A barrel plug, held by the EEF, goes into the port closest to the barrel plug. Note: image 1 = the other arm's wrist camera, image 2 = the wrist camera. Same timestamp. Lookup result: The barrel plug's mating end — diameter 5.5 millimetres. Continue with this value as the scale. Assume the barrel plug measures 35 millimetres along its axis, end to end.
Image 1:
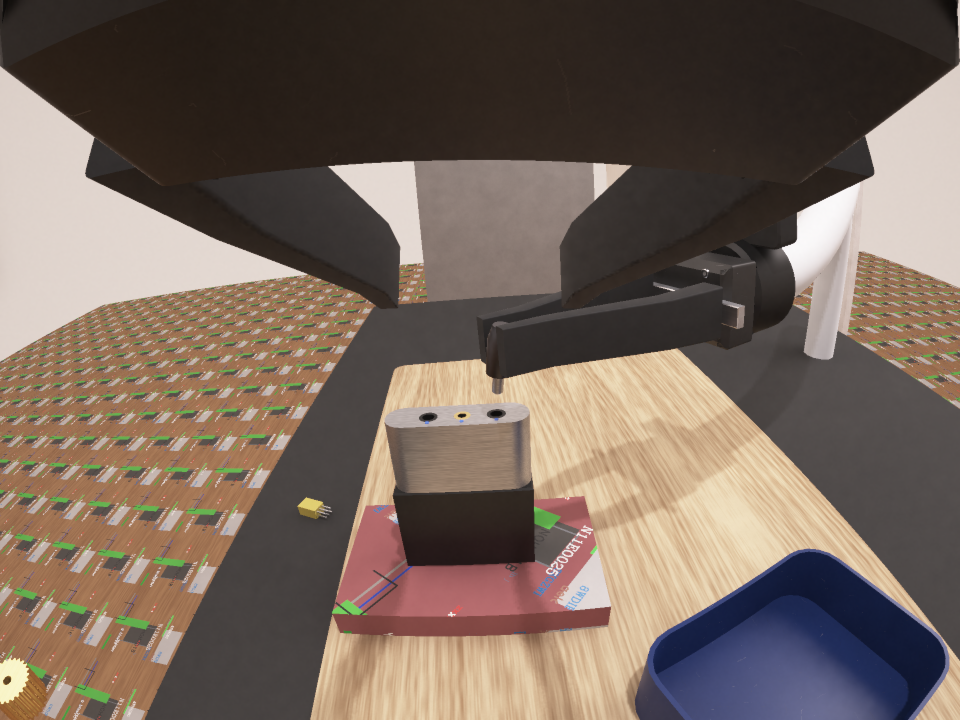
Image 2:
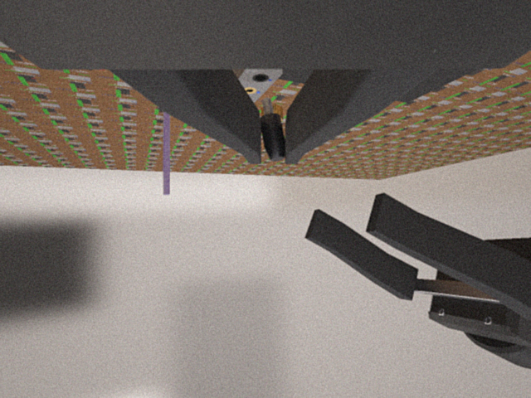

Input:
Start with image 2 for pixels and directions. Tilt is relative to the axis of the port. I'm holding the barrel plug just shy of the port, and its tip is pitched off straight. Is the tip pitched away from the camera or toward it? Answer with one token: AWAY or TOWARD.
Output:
AWAY

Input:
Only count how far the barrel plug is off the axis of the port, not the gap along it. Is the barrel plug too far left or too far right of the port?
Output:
right

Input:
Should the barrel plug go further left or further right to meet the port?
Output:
left

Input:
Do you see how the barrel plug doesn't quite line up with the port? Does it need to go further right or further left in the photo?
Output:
It needs to go further left.

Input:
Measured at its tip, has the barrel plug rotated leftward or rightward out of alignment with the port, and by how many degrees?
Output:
Leftward, 8°
